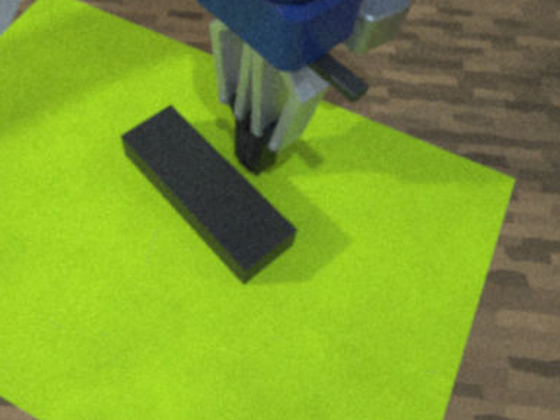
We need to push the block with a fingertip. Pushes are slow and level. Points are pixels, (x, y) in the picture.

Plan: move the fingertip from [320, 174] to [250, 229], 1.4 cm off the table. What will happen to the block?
It slides, and turns clockwise by about 20° (seen from above).
